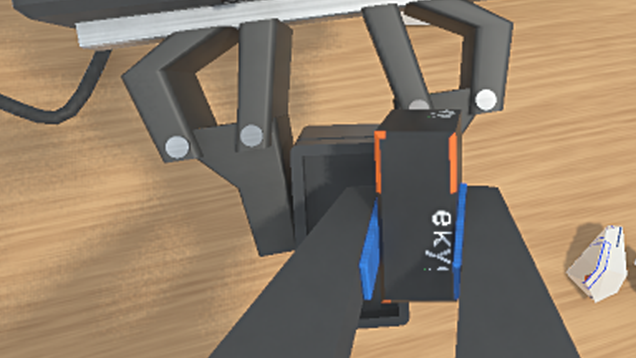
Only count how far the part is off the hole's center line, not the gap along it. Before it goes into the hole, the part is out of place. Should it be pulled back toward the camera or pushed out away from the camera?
Pushed out
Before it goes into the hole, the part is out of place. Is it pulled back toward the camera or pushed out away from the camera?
Pulled back
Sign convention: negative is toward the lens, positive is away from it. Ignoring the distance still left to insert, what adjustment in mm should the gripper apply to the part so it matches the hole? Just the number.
11.5
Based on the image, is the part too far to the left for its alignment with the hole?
No
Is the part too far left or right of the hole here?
right
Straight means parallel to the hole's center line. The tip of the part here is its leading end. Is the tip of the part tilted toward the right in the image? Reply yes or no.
yes
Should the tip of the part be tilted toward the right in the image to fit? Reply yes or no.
no
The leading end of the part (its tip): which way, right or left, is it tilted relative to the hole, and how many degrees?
Right, 9.7°
